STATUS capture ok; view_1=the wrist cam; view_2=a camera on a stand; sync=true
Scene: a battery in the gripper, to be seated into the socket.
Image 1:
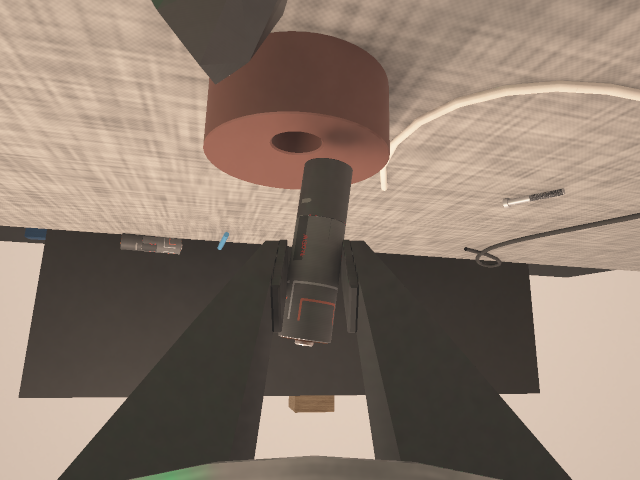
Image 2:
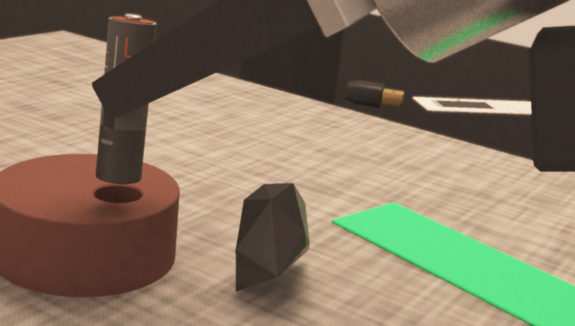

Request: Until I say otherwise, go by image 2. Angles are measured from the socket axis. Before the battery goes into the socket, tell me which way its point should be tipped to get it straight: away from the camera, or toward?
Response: Away
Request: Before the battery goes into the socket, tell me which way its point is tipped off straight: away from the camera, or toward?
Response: Toward
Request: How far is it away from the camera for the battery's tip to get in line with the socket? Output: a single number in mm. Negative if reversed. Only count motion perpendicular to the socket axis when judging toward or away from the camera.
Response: 11.4
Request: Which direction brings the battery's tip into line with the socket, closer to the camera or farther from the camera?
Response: Farther
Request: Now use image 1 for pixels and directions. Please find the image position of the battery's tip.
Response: (328, 167)
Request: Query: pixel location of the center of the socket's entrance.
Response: (296, 144)
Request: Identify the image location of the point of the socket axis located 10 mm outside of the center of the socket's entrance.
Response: (295, 174)
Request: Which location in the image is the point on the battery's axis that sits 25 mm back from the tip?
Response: (317, 249)
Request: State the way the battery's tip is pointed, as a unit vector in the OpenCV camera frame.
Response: [0.14, -0.97, 0.21]
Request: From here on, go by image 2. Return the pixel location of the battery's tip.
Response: (118, 178)
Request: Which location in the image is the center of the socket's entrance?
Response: (118, 193)
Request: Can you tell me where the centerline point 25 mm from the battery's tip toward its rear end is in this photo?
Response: (125, 100)
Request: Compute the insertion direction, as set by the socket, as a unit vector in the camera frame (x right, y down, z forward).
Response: [-0.10, 0.94, 0.34]
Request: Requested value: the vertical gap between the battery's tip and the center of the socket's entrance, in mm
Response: 9.7
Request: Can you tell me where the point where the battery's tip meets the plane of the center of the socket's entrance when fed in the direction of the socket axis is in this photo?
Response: (117, 206)
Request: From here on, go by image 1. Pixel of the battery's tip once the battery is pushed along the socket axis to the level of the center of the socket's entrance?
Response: (329, 136)
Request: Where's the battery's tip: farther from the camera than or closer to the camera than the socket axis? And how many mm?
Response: 5.6 mm closer
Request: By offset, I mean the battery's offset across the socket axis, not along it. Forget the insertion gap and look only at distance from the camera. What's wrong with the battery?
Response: Too close to the camera.
